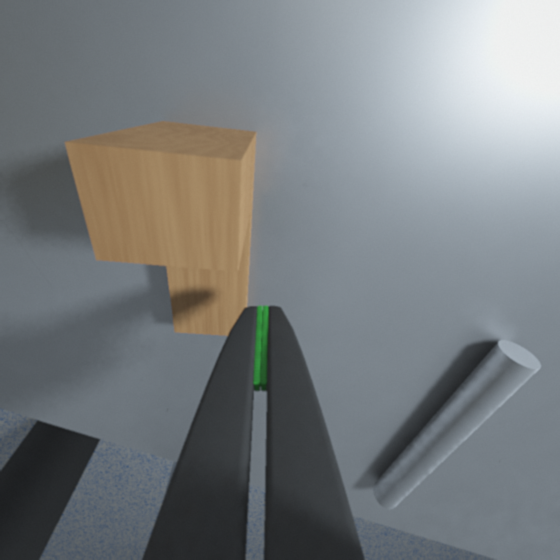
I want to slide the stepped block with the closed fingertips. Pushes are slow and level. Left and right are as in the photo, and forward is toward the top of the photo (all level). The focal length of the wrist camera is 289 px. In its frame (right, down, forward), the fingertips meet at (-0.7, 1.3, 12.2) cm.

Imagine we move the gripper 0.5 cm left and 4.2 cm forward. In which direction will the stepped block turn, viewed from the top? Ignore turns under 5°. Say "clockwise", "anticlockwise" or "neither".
anticlockwise
